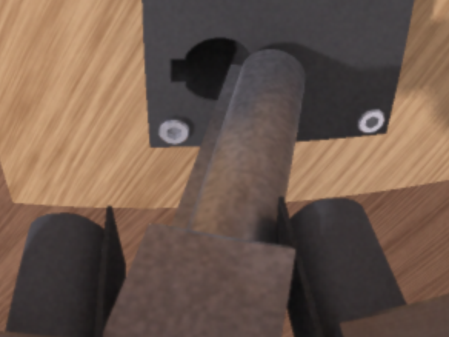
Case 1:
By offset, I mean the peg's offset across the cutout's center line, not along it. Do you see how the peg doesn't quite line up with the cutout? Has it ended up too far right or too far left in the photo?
It's ended up too far right.

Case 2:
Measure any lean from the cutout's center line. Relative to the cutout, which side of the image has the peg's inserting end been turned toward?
Right

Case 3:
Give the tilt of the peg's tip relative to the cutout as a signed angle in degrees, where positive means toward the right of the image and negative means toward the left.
+19.3°

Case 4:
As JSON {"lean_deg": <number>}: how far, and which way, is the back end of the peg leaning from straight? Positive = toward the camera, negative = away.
{"lean_deg": -2.0}

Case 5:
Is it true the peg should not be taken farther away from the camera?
Yes

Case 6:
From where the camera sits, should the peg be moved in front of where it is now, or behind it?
in front

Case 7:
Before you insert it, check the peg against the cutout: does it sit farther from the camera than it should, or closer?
Farther
